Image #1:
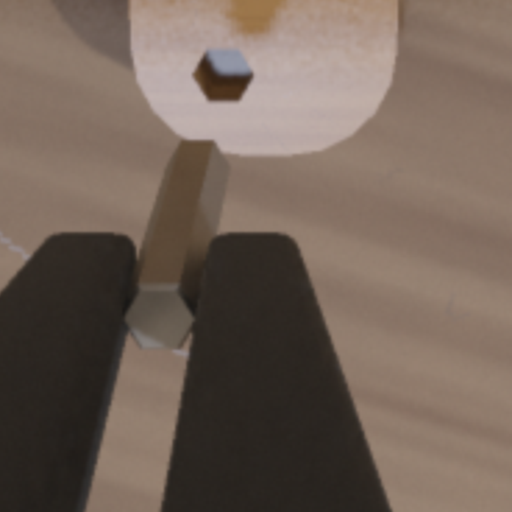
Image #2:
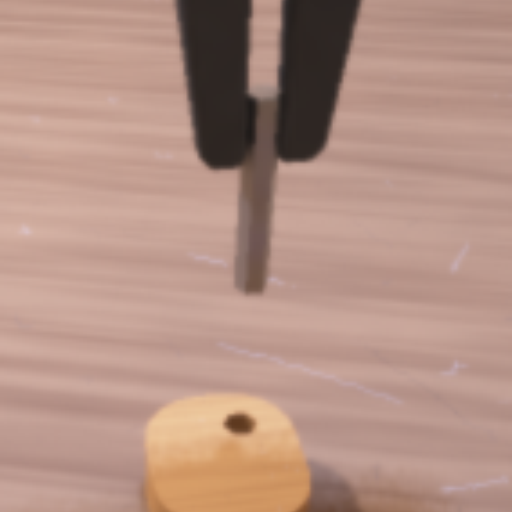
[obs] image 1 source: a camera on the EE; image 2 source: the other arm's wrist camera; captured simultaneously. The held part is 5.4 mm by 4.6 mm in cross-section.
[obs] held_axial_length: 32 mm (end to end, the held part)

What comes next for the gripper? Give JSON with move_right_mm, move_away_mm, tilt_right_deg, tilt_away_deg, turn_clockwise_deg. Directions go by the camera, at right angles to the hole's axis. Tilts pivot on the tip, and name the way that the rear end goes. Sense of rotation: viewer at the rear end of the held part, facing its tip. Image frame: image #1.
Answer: {"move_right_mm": 0.0, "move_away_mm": 0.0, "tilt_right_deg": 0, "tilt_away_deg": 0, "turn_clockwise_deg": 0}
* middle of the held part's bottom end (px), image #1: (198, 165)
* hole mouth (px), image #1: (223, 75)
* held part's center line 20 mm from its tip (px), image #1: (176, 252)
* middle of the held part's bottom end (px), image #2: (250, 286)
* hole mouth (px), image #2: (240, 423)
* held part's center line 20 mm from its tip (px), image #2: (258, 171)
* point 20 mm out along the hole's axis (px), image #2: (246, 332)
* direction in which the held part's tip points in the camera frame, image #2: [0.02, 0.72, 0.69]
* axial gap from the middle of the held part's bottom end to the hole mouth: 29 mm
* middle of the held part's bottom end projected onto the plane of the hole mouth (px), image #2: (240, 423)
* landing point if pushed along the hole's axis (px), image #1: (223, 75)
